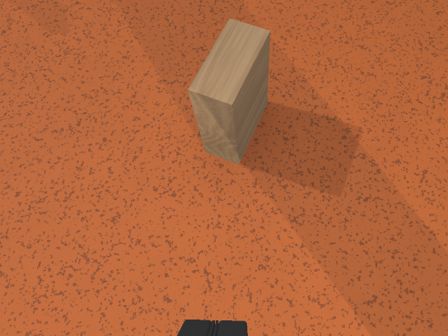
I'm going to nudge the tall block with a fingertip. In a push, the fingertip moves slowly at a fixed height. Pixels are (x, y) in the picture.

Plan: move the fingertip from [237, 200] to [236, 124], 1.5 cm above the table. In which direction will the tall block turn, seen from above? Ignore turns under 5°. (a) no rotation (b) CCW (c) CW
a
